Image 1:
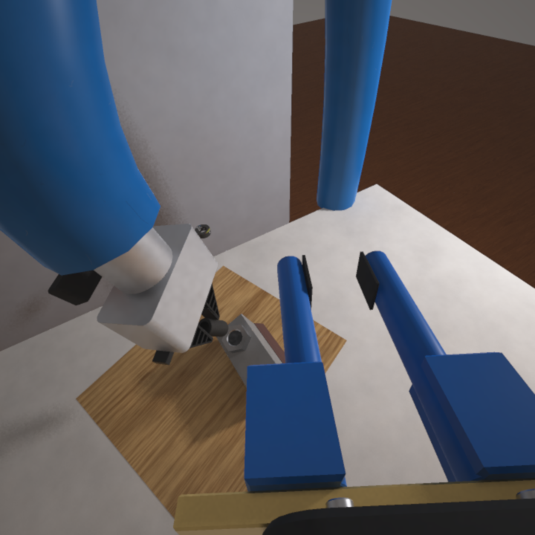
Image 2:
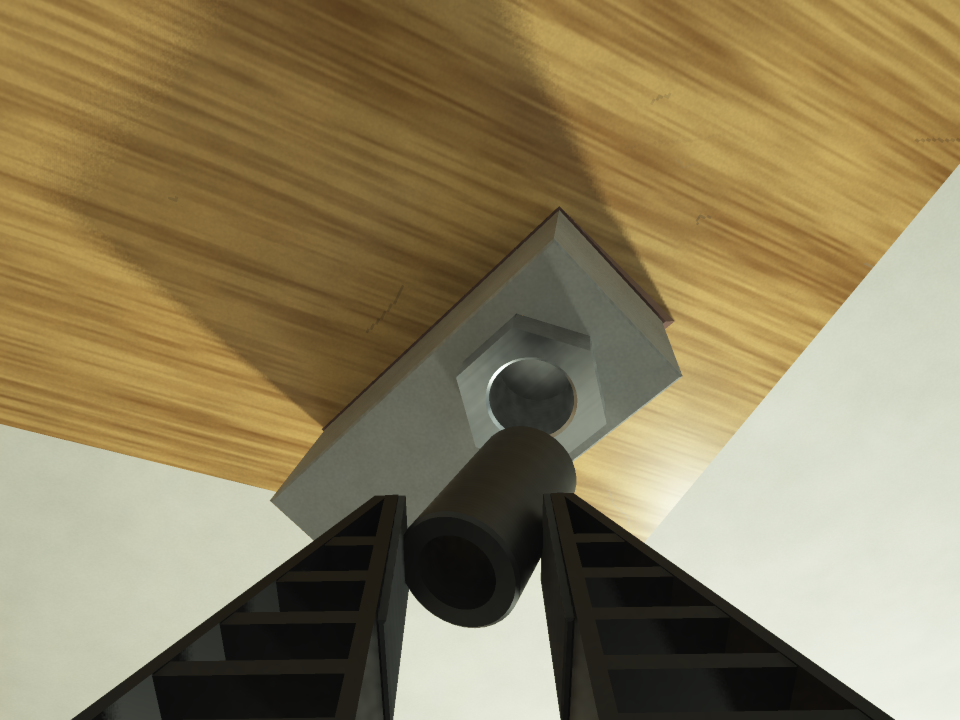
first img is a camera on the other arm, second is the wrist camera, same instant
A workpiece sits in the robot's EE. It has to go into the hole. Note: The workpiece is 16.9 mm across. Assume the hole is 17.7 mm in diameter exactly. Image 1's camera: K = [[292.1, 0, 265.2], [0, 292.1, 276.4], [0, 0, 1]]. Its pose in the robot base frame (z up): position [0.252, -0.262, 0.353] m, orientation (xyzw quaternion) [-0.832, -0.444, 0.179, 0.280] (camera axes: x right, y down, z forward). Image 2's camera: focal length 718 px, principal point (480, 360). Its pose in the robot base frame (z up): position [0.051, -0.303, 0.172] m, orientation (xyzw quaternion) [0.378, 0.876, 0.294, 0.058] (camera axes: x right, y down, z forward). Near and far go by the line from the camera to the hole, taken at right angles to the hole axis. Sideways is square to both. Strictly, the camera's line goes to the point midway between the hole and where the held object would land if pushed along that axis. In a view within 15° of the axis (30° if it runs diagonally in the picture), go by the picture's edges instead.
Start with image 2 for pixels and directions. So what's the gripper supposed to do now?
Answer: Tilt the workpiece's rear end 13° right, pivoting on its tip. Move the workpiece 1.2 mm left and 0.5 mm to the far side. Then slide it straight in.
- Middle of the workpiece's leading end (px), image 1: (221, 328)
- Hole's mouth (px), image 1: (234, 337)
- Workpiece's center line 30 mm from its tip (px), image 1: (204, 326)
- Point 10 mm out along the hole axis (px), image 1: (230, 335)
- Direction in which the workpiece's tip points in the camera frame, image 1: [0.40, 0.21, 0.89]
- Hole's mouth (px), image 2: (531, 400)
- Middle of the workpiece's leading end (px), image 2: (526, 473)
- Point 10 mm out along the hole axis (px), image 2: (527, 420)
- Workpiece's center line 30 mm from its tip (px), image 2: (457, 572)
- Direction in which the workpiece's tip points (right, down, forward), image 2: [0.35, -0.28, 0.89]
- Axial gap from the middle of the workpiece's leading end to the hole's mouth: 32.0 mm
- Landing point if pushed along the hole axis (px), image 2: (537, 399)
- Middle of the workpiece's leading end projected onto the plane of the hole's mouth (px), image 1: (234, 336)
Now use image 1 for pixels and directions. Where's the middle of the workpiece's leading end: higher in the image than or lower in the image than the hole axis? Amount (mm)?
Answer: Higher, 1.0 mm
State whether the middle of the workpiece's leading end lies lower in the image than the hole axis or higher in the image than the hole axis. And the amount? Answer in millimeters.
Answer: Higher, 1.0 mm
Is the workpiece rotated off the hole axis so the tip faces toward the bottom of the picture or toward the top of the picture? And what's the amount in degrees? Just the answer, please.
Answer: Up, 13°
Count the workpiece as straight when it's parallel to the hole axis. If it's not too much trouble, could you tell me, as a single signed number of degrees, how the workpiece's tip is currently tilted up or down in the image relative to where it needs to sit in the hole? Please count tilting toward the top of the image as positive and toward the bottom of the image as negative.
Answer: +13°
